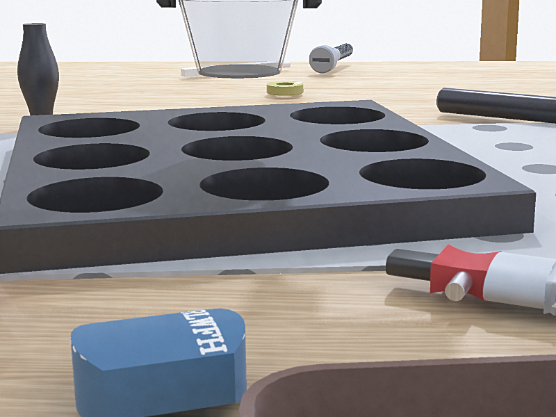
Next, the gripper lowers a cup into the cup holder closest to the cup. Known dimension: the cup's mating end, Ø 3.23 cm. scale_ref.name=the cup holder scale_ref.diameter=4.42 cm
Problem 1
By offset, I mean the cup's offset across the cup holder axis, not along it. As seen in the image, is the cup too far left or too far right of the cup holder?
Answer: Too far right
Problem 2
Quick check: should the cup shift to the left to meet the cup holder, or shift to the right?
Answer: It should shift to the left.
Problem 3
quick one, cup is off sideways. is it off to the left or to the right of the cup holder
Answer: to the right
